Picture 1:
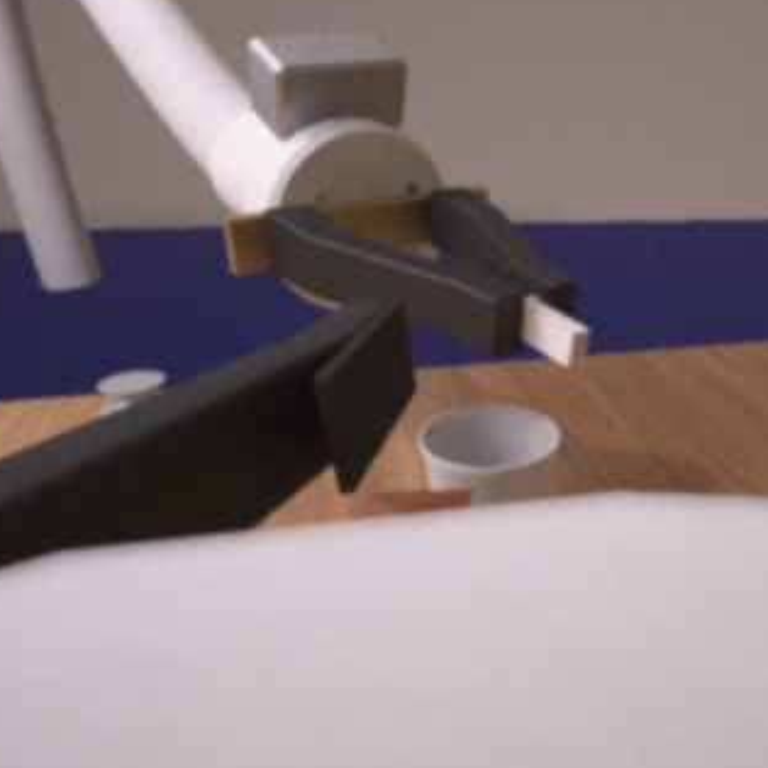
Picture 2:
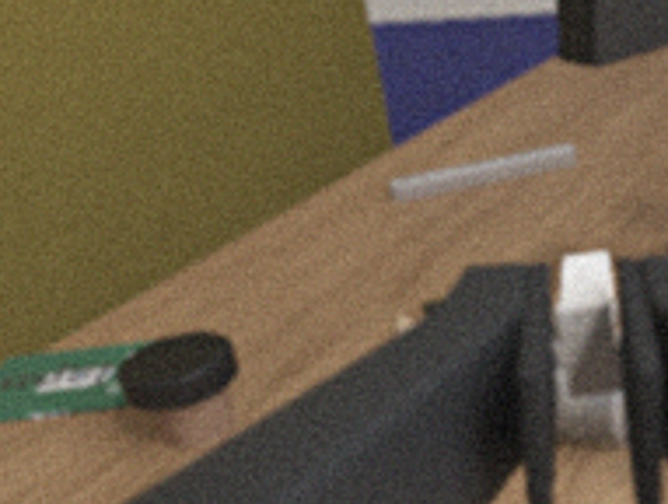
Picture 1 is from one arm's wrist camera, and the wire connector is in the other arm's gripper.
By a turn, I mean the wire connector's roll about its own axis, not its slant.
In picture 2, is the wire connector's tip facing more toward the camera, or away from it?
Away
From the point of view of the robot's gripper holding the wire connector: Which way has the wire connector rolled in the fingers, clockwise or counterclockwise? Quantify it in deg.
Counterclockwise, 6 degrees
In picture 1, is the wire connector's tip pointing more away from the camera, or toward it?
Toward
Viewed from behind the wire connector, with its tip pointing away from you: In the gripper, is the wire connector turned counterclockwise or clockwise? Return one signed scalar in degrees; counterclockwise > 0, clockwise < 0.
+6
